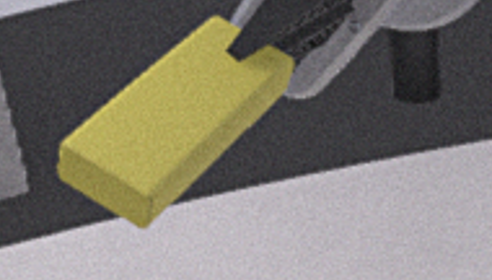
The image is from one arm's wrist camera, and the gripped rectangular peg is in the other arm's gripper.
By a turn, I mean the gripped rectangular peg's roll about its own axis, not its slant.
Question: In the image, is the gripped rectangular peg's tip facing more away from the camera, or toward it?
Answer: toward

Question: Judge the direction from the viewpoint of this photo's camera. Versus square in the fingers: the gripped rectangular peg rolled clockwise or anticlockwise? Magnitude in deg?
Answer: anticlockwise, 15°

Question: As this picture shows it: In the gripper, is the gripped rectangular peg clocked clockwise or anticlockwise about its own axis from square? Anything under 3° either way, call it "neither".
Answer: anticlockwise
